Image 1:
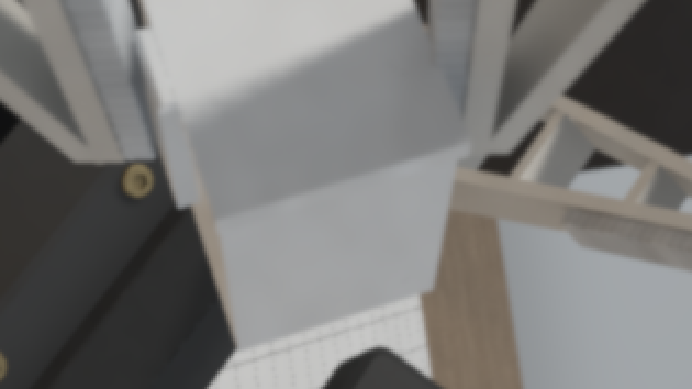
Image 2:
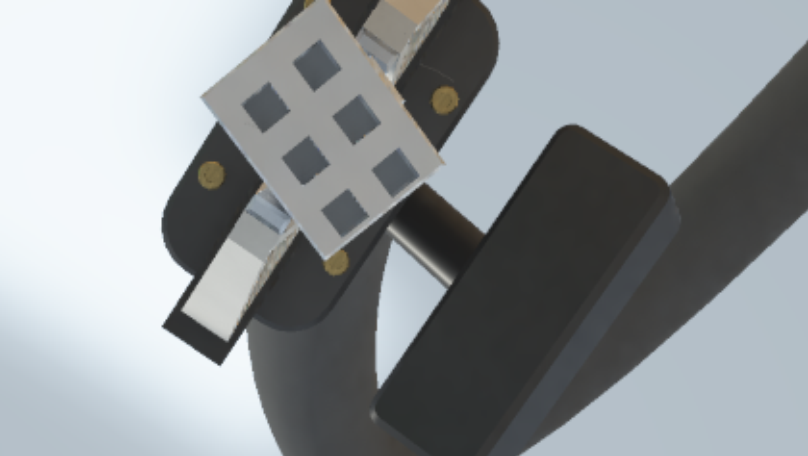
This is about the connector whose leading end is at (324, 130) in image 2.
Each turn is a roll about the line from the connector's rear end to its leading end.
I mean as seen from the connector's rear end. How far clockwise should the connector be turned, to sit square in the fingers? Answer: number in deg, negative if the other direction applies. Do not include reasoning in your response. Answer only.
+17.9
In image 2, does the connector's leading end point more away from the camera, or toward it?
toward
